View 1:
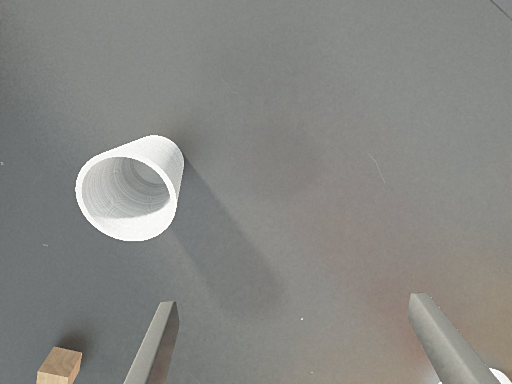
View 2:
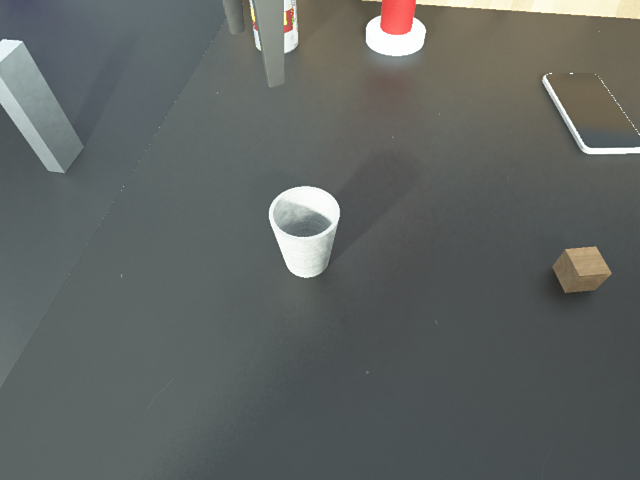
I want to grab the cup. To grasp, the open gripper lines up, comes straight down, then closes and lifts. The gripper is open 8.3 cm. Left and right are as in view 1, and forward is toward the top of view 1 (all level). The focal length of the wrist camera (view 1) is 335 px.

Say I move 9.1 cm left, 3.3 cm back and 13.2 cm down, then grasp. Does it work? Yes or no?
No

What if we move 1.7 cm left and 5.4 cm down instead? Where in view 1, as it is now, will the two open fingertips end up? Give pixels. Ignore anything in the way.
(167, 234) and (331, 228)

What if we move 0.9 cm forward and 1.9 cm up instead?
(161, 334) and (442, 325)

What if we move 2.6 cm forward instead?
(170, 251) and (423, 242)

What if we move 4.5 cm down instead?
(197, 243) and (369, 237)

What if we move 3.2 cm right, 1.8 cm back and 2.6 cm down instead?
(264, 300) and (448, 293)

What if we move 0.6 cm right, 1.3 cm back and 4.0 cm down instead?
(209, 272) and (380, 266)

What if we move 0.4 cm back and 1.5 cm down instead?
(186, 292) and (391, 285)

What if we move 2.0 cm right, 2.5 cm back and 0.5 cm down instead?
(236, 350) and (442, 344)
